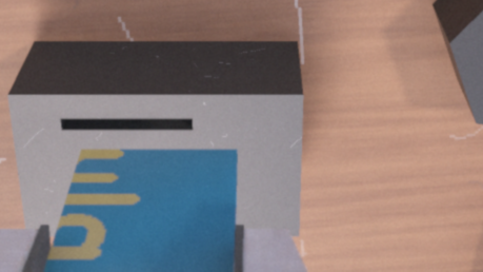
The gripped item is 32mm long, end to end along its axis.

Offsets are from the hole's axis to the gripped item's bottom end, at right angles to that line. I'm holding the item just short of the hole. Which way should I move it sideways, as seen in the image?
Left.

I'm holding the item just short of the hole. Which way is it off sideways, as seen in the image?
Right.

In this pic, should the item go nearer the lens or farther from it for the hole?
Farther

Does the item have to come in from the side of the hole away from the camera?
No
